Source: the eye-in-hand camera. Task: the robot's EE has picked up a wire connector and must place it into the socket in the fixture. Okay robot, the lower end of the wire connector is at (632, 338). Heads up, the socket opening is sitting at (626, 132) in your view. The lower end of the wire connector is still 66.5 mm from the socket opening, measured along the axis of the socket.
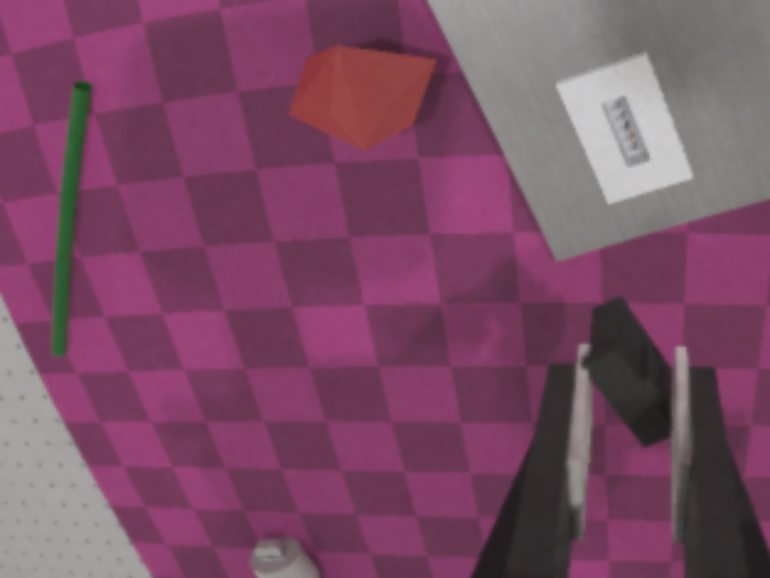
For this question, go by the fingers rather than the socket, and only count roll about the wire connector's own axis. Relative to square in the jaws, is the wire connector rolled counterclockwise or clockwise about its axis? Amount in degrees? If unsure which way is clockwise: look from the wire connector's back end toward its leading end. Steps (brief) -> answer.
Across its leading end, its midline runs from (618, 345) to (647, 331)
Square in the fingers, that would run from (615, 338) to (649, 338)
So it's rolled about 31° counterclockwise
Final answer: 31 degrees counterclockwise
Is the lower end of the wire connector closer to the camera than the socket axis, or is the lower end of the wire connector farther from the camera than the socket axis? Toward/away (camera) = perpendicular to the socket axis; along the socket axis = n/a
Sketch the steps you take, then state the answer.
Leading end at (632, 338), socket at (626, 132)
Gap along the axis ≈ 66.5 mm
Pushed straight in, it lands at (637, 150)
Its miss has a component of 17.2 px farther from the camera
Scale that way ≈ 4.28 px/mm
Offset = 17.2 / 4.28 = 4.0 mm
Final answer: farther
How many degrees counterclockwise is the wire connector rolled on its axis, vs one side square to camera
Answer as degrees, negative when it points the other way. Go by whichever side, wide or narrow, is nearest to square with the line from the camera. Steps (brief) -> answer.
Across its leading end, its midline runs from (618, 345) to (647, 331)
Square to the camera, that would run from (615, 338) to (649, 339)
So it's rolled about 31° counterclockwise
Final answer: 31
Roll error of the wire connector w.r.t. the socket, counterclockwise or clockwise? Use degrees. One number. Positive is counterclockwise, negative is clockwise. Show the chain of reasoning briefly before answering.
Across its leading end, its midline runs from (618, 345) to (647, 331)
Matched to the socket, that would run from (617, 342) to (648, 334)
So it's rolled about 10° counterclockwise
Final answer: 10
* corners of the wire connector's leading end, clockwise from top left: (591, 307), (621, 293), (672, 367), (643, 380)
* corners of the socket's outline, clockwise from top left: (600, 103), (625, 95), (651, 160), (627, 168)
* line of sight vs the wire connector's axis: 37 degrees
